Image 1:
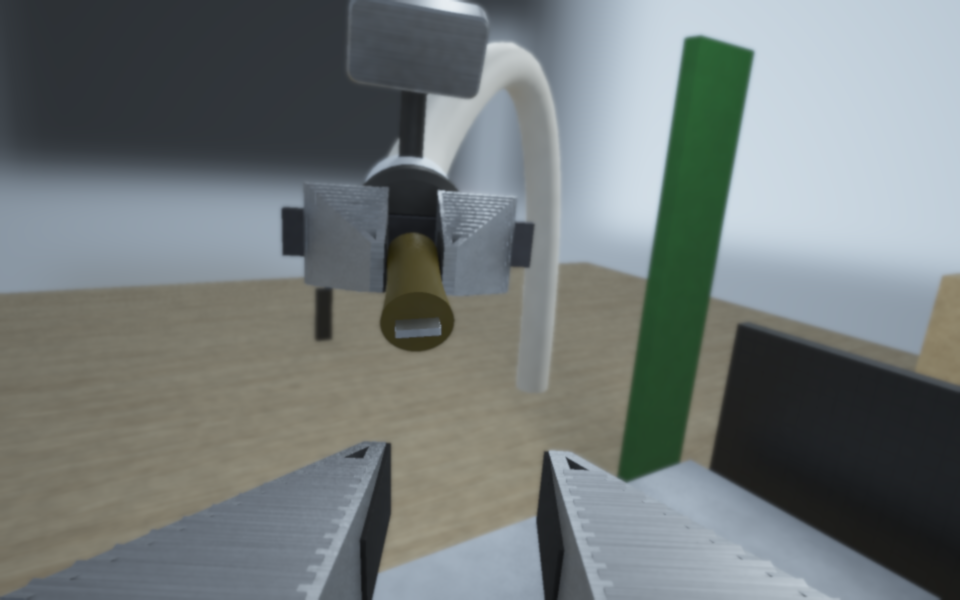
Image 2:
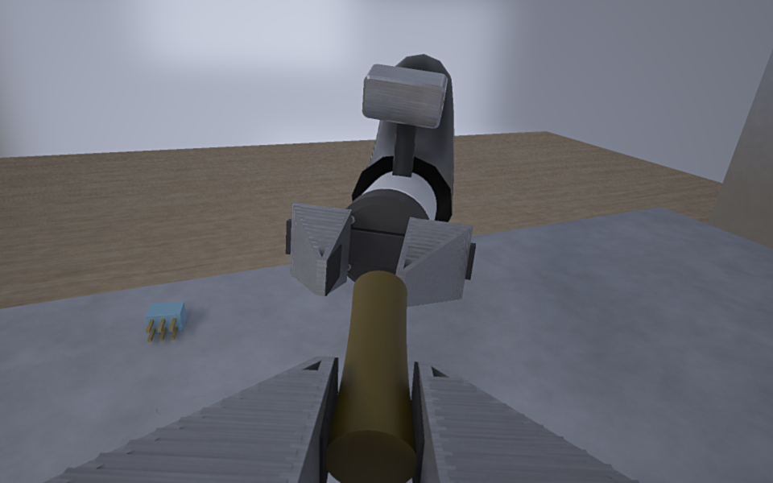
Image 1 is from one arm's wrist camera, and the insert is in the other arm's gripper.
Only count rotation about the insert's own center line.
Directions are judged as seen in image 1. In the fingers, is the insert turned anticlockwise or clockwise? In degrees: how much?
Anticlockwise, 6°
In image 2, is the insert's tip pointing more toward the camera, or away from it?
Away
